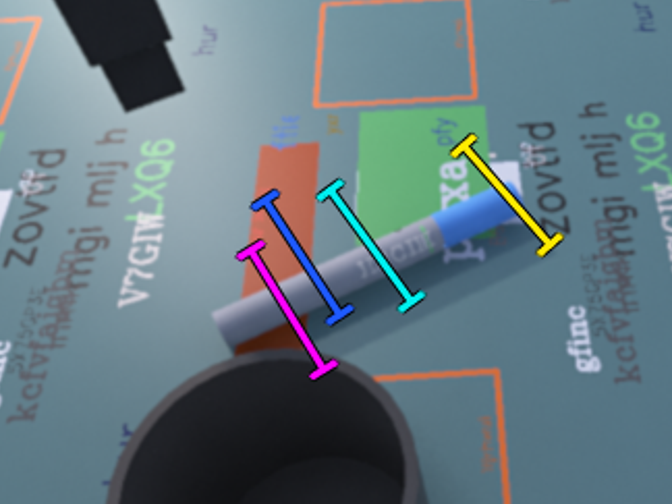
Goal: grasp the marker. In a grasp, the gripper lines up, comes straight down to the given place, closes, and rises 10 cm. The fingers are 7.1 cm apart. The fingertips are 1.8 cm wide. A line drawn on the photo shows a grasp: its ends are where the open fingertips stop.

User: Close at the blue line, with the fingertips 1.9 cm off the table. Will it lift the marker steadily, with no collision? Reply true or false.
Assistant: false
